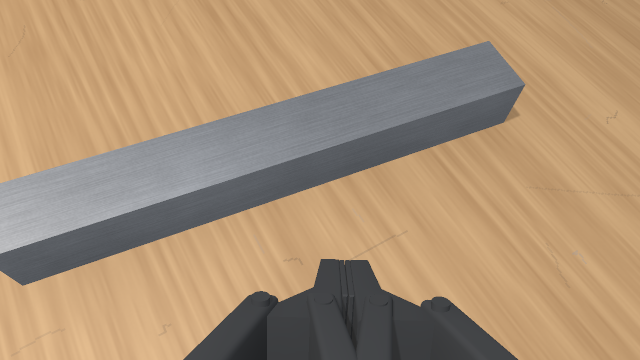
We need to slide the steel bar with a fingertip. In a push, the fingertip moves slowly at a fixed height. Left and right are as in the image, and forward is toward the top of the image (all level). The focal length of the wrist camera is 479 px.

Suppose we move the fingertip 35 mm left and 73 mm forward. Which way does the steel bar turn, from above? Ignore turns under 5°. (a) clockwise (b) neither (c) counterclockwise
a

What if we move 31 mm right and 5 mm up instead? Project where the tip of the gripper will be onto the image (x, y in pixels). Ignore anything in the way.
(447, 288)
